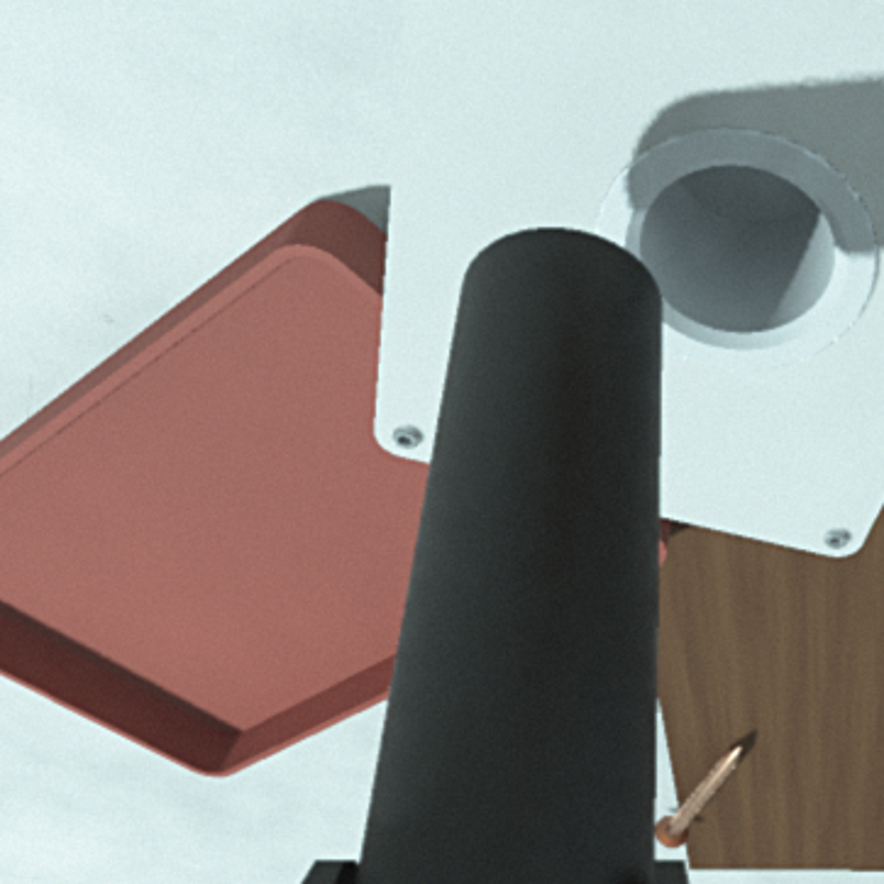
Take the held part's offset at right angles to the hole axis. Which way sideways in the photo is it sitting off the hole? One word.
left
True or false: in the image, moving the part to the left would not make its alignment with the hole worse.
False
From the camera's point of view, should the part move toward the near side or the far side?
Toward the far side.
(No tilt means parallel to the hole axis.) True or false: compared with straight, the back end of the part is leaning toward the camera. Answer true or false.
false
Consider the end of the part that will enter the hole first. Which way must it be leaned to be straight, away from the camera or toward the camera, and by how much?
Away from the camera, 5°
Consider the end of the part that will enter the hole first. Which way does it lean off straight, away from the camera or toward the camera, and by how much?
Toward the camera, 5°
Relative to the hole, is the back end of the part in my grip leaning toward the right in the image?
Yes
